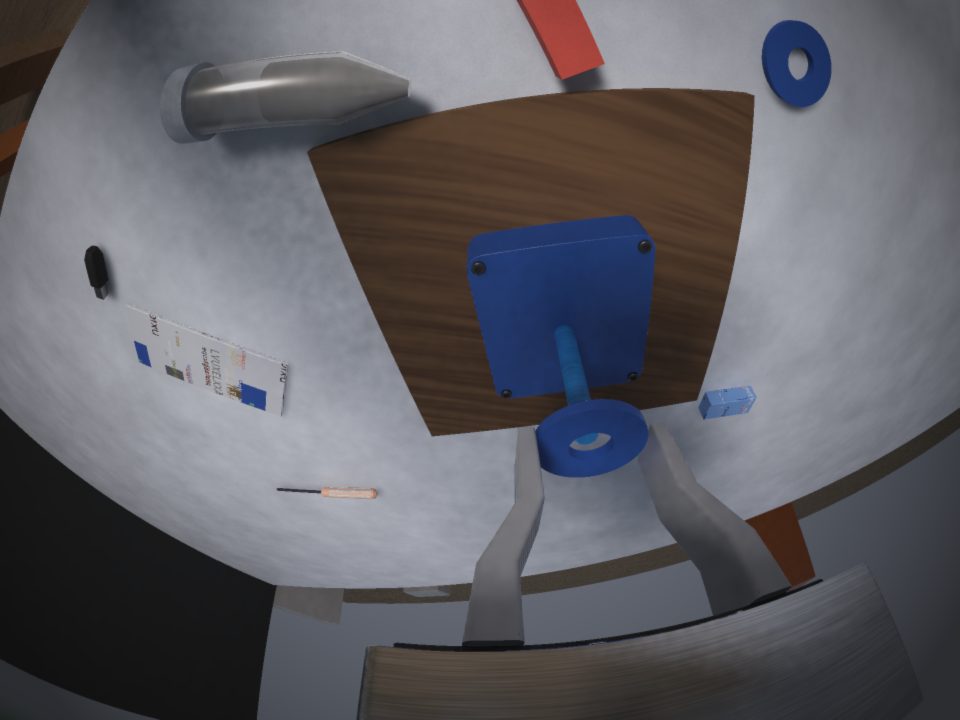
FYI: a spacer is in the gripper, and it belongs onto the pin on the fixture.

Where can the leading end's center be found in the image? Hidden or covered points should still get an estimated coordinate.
(589, 437)

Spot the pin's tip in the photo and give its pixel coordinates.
(586, 439)

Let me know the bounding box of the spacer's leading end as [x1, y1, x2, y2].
[531, 398, 645, 468]

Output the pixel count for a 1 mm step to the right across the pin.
2.6

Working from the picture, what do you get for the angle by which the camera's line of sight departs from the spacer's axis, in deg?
55

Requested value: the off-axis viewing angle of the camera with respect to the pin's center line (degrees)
58

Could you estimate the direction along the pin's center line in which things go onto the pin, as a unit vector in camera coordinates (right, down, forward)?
[0.00, -0.70, 0.72]

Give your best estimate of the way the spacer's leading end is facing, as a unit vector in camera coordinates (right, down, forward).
[0.02, -0.67, 0.75]

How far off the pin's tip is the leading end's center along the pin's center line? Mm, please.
1.1 mm

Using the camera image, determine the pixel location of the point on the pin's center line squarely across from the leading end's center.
(587, 441)

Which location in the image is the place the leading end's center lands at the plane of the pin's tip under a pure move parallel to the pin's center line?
(589, 434)

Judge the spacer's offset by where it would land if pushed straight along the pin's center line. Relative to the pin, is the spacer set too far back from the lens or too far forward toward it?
Too far forward toward the lens, 2.7 mm.

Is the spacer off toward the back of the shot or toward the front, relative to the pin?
Toward the front

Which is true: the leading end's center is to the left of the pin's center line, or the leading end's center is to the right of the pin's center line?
Right

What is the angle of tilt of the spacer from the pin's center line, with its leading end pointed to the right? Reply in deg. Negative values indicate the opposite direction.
0

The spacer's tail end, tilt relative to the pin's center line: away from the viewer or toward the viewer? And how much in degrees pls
3 degrees toward
